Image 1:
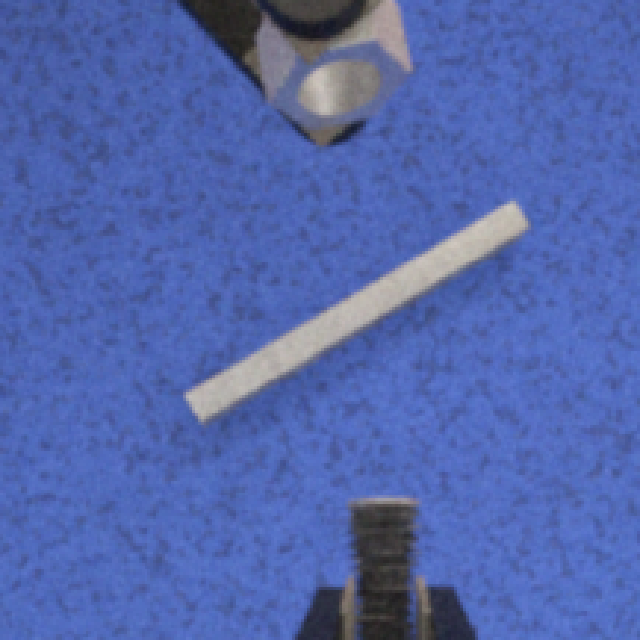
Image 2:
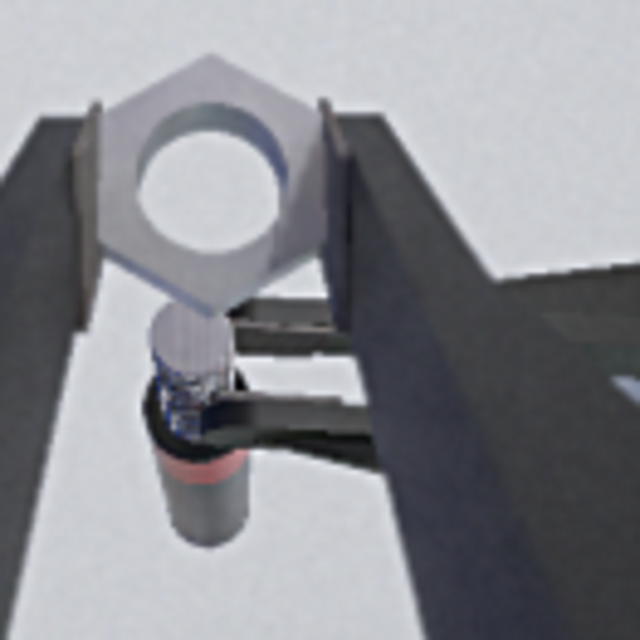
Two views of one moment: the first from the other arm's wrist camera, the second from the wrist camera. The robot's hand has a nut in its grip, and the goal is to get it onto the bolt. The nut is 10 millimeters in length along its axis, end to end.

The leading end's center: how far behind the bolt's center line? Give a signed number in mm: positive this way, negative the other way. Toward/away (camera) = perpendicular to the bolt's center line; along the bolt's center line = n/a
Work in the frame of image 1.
-3
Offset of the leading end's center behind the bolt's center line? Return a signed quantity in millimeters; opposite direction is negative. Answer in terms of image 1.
-3
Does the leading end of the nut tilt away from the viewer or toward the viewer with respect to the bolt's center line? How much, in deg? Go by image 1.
away, 2°
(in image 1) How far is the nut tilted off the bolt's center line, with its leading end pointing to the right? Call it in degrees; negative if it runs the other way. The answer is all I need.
11
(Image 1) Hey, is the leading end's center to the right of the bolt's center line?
no
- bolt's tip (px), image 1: [383, 502]
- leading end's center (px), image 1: [340, 88]
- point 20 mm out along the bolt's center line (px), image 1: [381, 373]
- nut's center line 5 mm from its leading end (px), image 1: [333, 56]
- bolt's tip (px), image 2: [190, 334]
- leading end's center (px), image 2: [209, 199]
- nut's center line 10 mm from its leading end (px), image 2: [211, 176]
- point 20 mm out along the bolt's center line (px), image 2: [185, 287]
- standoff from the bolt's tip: 62 mm
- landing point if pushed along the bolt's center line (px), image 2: [217, 376]
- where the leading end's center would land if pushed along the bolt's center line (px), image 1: [344, 499]
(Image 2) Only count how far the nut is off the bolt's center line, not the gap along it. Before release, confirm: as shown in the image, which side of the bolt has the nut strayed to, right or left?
Right
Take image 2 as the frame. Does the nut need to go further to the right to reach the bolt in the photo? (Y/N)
N
